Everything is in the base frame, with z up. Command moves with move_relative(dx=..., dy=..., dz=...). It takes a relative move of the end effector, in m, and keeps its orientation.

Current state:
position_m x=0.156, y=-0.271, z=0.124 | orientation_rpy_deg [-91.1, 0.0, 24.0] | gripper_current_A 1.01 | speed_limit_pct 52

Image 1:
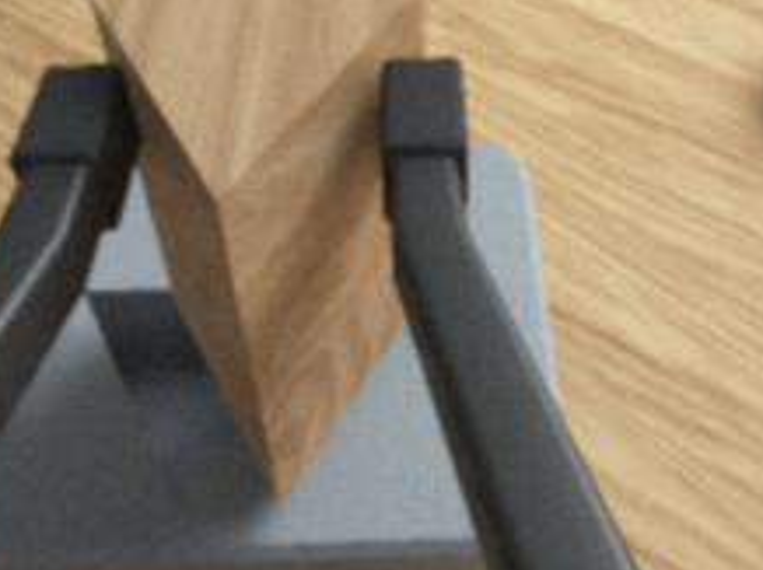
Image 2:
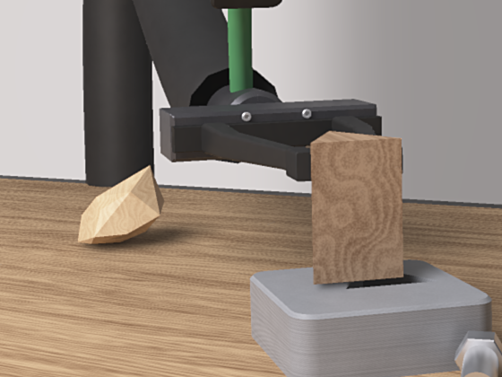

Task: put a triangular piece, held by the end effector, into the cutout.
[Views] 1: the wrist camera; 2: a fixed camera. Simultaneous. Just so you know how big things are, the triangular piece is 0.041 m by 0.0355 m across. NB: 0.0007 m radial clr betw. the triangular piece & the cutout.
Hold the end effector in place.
move_relative(dx=0.000, dy=0.000, dz=0.000)
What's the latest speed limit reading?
52%
